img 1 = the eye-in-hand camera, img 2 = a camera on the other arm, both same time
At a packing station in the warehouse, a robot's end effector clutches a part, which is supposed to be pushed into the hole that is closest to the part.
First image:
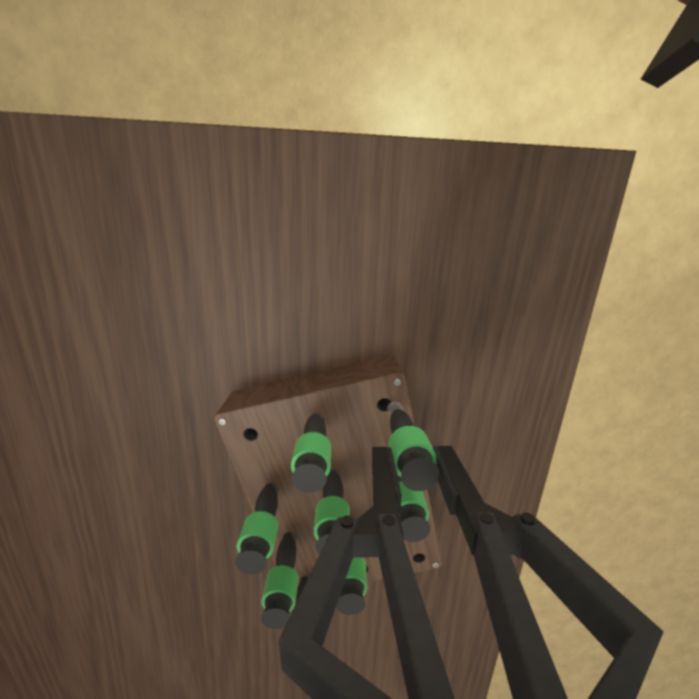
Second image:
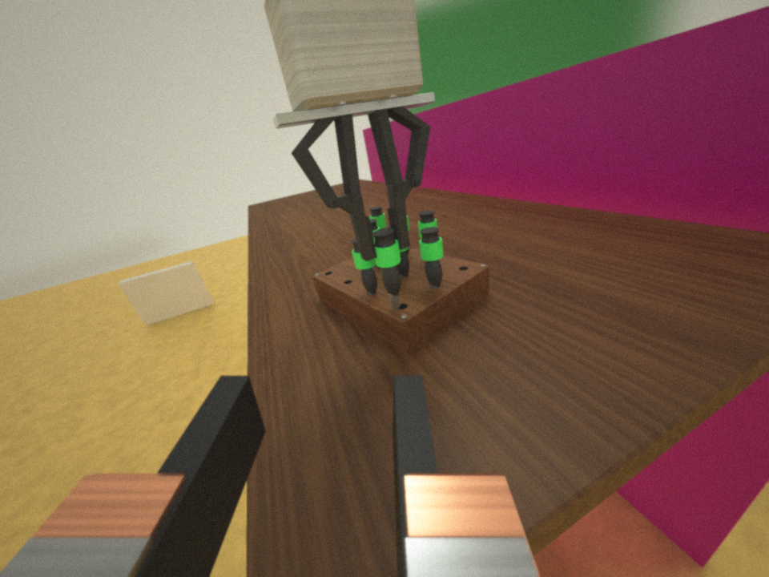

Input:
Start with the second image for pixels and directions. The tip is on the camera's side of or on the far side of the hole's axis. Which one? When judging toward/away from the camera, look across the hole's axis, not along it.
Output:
camera's side

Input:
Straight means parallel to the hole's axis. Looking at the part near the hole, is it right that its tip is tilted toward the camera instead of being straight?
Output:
No

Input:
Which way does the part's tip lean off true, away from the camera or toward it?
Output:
Away

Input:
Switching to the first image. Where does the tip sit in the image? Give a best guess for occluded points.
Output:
[393, 405]

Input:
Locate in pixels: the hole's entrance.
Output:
[384, 404]

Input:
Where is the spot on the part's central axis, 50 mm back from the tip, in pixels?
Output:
[409, 447]

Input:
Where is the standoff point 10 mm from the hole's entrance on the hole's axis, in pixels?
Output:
[386, 412]

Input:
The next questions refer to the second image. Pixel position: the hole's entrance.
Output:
[402, 306]

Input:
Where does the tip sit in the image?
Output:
[396, 308]

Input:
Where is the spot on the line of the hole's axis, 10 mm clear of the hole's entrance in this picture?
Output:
[400, 297]

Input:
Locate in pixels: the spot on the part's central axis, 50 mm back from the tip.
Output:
[387, 258]

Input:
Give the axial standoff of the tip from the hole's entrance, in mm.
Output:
0.7 mm

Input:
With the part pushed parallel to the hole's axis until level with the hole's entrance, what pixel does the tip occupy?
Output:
[396, 308]

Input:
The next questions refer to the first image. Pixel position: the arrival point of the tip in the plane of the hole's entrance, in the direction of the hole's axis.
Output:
[393, 404]

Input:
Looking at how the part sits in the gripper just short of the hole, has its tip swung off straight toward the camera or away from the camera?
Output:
Its tip has swung 2° away from the camera.
